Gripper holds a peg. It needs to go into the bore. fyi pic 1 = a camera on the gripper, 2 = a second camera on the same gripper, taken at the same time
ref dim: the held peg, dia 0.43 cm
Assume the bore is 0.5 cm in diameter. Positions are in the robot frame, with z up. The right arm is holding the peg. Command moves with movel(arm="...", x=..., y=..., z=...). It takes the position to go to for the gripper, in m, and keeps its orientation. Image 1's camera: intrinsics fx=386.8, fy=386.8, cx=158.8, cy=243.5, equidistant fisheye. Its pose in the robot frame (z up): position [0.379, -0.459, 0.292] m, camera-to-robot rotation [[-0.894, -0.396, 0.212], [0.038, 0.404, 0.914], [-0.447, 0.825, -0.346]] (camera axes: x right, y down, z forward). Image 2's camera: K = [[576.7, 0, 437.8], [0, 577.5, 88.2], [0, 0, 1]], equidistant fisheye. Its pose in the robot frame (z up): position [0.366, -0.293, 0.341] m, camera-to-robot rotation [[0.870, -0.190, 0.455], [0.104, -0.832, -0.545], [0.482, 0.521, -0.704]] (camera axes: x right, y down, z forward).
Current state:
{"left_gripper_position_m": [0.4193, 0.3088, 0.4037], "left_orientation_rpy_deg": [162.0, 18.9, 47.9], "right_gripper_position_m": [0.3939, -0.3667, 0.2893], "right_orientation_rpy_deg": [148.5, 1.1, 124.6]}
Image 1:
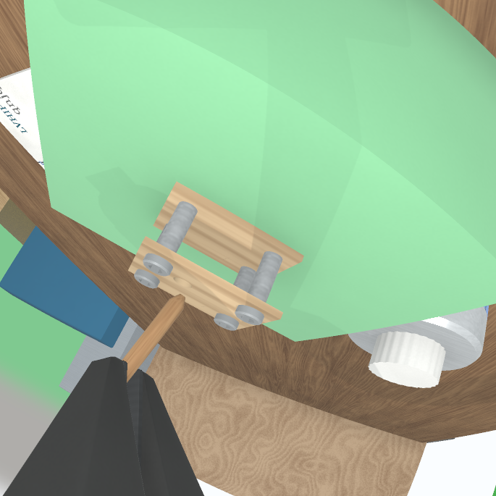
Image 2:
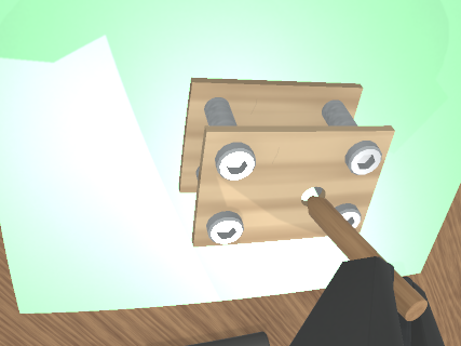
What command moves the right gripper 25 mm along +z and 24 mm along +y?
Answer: movel(arm="right", x=0.3939, y=-0.3427, z=0.3143)
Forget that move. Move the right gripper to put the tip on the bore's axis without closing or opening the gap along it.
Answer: movel(arm="right", x=0.3951, y=-0.3687, z=0.2893)
